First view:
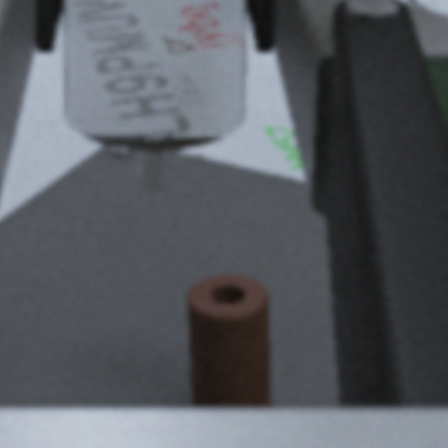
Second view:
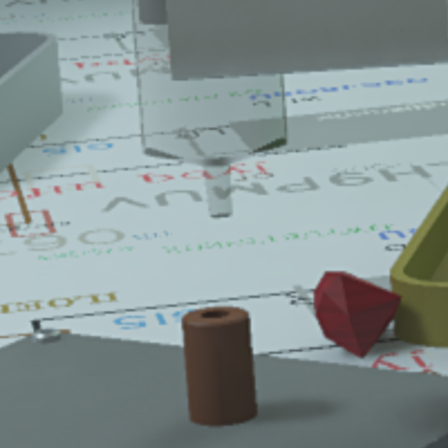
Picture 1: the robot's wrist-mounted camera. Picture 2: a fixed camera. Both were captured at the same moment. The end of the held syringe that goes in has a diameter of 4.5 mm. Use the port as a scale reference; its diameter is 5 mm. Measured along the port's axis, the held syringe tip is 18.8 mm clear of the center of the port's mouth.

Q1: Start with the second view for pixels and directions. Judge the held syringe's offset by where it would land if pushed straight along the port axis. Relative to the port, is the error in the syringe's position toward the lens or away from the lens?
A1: Toward the lens
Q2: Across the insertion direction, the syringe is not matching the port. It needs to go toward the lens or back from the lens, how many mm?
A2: Back from the lens, 9.3 mm.
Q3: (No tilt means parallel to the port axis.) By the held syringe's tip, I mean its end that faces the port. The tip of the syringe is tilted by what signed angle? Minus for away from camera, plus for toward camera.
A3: +3°
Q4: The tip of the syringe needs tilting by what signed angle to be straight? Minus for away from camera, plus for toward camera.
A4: -3°
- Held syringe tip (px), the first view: (154, 187)
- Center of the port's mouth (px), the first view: (227, 294)
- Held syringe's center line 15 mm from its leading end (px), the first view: (154, 85)
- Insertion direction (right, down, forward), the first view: [0.05, 0.95, 0.31]
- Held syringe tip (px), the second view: (220, 215)
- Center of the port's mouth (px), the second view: (215, 314)
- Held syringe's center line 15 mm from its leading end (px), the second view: (213, 124)
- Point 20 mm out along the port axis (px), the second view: (205, 197)
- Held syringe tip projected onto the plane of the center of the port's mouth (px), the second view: (229, 328)
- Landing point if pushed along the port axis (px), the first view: (162, 308)
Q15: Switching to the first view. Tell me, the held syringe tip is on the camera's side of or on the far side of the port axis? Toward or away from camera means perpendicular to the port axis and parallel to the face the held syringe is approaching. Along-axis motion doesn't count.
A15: Camera's side
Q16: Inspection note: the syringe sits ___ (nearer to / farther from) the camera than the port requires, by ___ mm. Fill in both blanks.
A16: Nearer to, 2.7 mm
